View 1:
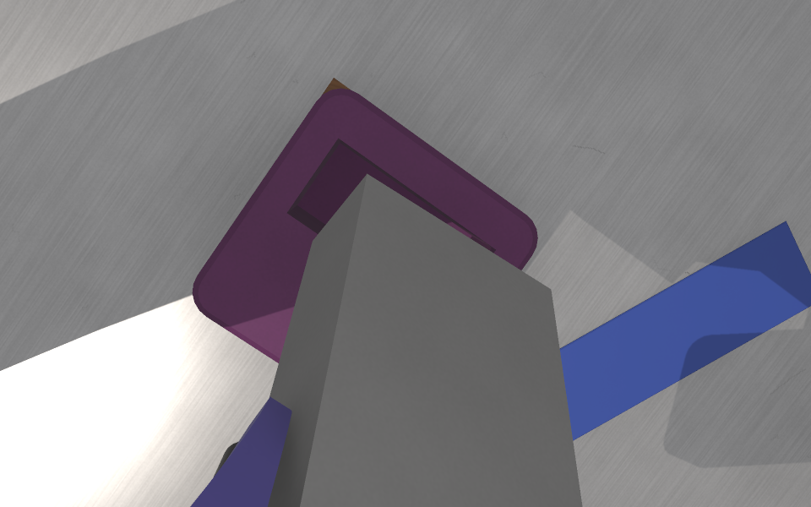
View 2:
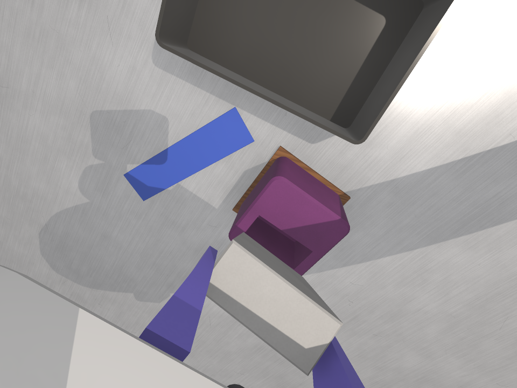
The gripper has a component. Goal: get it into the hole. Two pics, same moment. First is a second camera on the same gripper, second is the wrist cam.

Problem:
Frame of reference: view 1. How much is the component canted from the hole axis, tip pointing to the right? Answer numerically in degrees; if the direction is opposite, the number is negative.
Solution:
8

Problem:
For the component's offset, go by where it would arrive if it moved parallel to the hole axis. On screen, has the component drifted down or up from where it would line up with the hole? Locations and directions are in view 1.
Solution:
Down

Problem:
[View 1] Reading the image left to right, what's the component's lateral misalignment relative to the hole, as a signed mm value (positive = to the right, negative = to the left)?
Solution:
+7.3 mm

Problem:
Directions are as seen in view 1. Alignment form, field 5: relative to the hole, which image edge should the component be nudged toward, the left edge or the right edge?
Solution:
Left edge

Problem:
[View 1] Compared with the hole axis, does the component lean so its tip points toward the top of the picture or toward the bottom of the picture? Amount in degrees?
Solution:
31 degrees up

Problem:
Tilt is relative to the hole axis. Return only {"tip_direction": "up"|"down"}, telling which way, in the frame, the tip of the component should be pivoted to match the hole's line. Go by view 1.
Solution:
{"tip_direction": "down"}
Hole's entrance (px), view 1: (393, 231)
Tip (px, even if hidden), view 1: (433, 262)
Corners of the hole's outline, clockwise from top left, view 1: (338, 138), (496, 249), (445, 321), (286, 213)
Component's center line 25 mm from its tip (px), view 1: (429, 340)
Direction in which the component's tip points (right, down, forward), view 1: [0.07, -0.62, 0.78]
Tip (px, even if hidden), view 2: (263, 267)
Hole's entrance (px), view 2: (277, 243)
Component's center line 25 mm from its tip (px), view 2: (264, 274)
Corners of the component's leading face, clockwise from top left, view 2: (243, 233), (301, 277), (283, 302), (225, 257)
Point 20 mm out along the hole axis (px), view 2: (275, 259)
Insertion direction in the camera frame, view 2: [0.14, -0.42, 0.90]
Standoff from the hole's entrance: 35.1 mm
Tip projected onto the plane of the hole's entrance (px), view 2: (268, 238)
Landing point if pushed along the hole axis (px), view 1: (418, 246)
